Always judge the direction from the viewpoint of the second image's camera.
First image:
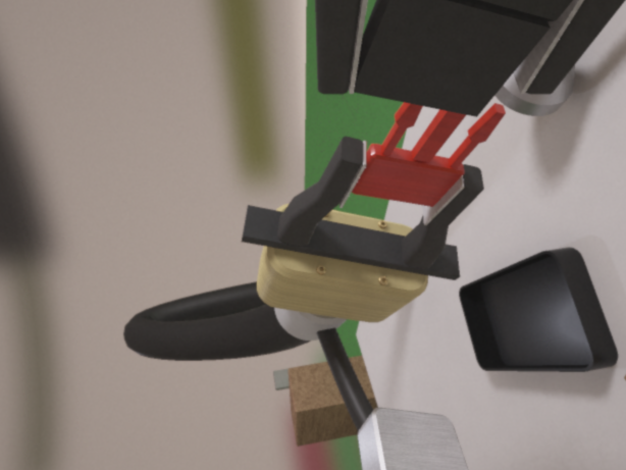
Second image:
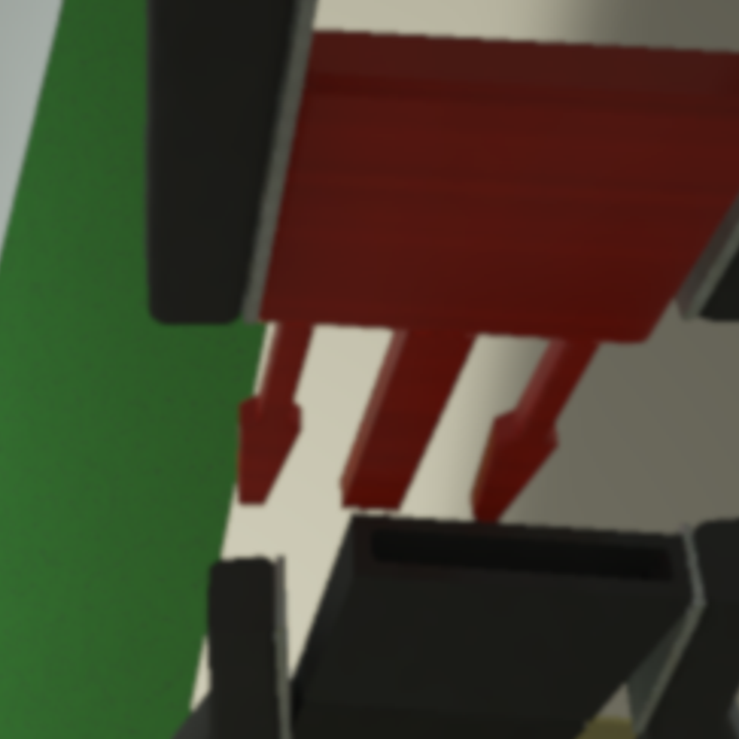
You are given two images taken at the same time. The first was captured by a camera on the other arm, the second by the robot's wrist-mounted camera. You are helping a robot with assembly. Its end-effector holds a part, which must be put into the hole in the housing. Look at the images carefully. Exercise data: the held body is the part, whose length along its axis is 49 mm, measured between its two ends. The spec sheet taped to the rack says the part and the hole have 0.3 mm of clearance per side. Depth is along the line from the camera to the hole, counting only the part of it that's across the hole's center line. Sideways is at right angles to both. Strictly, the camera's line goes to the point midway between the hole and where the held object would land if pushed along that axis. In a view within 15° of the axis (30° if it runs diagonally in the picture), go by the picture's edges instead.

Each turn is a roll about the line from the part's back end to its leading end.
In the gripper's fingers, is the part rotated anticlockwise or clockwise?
Clockwise
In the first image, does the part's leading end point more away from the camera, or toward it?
Toward
